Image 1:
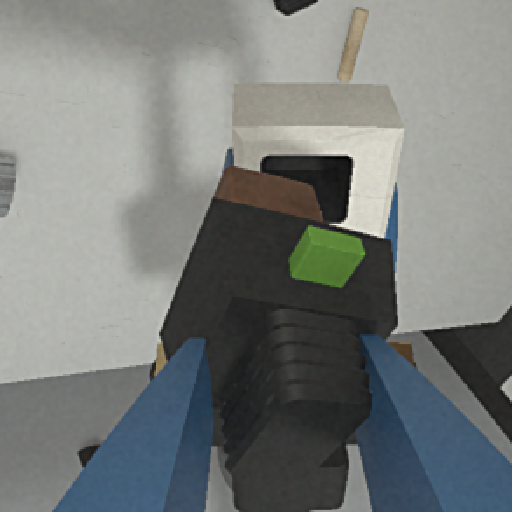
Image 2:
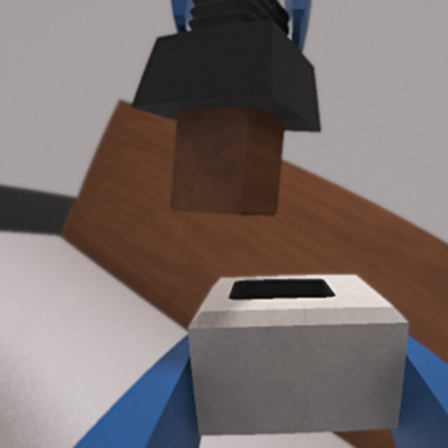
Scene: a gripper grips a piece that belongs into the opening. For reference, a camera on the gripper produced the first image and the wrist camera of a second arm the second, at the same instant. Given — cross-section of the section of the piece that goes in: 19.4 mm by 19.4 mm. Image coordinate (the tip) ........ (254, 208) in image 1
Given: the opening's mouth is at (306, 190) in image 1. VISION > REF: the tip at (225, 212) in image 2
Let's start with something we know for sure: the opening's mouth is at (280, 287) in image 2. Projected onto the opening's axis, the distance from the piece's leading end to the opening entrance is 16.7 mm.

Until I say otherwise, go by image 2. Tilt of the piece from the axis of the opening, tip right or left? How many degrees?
6° left
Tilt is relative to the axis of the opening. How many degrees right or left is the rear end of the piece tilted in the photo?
6° right.
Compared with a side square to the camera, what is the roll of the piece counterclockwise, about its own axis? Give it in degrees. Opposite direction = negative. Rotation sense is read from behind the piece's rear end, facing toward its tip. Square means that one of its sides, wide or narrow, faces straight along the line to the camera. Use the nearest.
-28
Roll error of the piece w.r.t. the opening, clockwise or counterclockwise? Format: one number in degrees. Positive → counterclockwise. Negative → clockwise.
-23
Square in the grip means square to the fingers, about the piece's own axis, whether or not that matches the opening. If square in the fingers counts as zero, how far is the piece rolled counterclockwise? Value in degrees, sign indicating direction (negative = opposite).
-23
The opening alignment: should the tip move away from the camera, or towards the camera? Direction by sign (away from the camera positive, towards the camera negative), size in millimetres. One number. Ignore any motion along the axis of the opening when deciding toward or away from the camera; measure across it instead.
-9.0
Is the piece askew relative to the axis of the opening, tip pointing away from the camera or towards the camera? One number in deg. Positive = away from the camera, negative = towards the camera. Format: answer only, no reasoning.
0
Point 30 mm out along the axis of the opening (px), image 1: (315, 280)
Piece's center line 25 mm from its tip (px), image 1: (270, 295)
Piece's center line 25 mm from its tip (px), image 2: (234, 109)
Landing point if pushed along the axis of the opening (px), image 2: (228, 282)
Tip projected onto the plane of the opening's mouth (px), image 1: (254, 162)
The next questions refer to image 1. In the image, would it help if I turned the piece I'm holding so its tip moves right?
Yes
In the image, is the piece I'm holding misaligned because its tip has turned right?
No
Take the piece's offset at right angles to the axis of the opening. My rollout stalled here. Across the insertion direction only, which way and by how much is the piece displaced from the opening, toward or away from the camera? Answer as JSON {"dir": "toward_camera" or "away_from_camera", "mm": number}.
{"dir": "toward_camera", "mm": 9.3}
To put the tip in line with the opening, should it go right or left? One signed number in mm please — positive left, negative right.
-11.8
